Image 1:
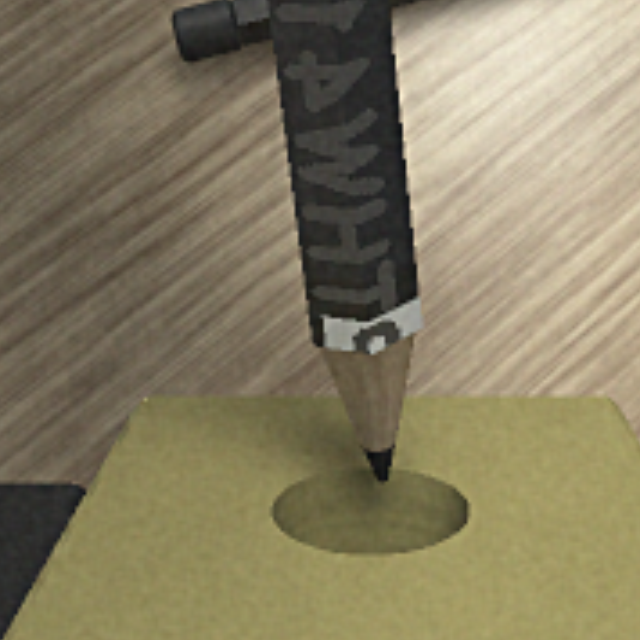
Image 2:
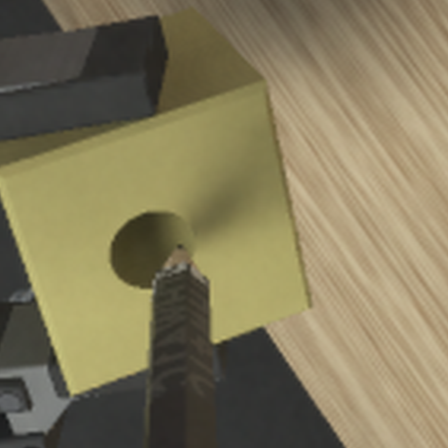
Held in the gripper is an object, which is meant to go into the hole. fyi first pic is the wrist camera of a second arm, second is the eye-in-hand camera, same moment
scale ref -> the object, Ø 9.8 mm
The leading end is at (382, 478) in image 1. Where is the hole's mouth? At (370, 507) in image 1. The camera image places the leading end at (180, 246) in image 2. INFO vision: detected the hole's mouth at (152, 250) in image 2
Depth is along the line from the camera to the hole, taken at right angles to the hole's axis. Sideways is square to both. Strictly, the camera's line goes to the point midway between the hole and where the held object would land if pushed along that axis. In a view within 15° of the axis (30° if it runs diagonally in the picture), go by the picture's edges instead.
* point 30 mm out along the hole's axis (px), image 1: (370, 116)
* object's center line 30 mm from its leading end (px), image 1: (342, 132)
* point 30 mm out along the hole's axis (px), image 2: (202, 349)
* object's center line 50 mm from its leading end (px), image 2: (179, 427)
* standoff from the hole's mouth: 0.3 mm
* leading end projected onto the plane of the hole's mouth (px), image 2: (179, 245)
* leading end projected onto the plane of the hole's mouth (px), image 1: (382, 482)
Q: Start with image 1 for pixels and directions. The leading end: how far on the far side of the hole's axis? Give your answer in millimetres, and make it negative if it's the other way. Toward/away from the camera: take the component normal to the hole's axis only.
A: 4.7
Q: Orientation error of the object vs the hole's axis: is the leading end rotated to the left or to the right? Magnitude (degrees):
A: right, 6 deg
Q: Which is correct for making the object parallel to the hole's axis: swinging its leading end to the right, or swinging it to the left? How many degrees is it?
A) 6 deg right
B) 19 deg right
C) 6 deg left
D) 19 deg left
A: C
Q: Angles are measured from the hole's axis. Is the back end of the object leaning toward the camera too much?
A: Yes
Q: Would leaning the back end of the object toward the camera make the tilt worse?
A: Yes
